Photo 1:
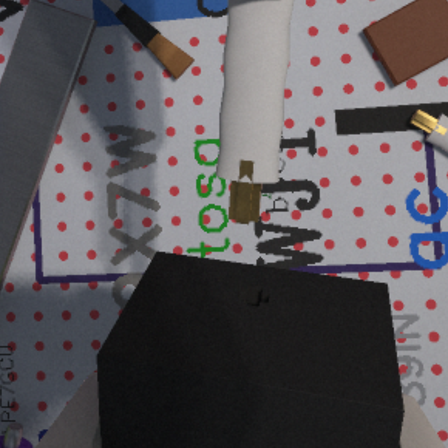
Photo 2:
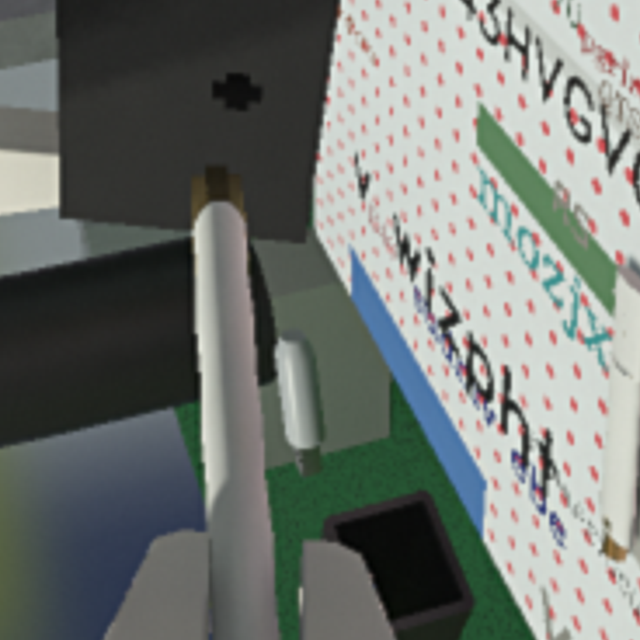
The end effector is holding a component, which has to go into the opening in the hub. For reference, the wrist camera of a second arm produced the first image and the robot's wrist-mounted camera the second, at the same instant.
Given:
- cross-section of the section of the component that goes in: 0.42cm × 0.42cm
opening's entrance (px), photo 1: (253, 295)
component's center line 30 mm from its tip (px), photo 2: (239, 532)
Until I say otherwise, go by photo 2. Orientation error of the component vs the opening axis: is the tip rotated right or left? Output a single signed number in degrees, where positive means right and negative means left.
-7
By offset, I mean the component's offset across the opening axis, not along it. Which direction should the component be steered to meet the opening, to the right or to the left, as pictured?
It should be steered to the right.
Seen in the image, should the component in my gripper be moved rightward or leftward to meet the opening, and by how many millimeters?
Rightward, 1.2 mm
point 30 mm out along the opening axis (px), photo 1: (264, 102)
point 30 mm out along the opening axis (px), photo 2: (213, 370)
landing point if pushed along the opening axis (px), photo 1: (240, 298)
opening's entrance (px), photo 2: (237, 92)
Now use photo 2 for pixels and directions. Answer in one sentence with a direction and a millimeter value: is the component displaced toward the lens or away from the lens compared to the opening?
It is displaced 1.8 mm toward the lens.
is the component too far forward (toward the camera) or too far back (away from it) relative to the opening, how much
too far forward, 1.8 mm
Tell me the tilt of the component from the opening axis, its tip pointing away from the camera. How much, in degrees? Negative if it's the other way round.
-1
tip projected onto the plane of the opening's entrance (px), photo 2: (226, 76)
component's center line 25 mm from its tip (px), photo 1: (257, 39)
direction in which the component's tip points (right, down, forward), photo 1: [-0.06, 0.98, 0.19]
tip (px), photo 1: (243, 218)
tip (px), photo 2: (215, 182)
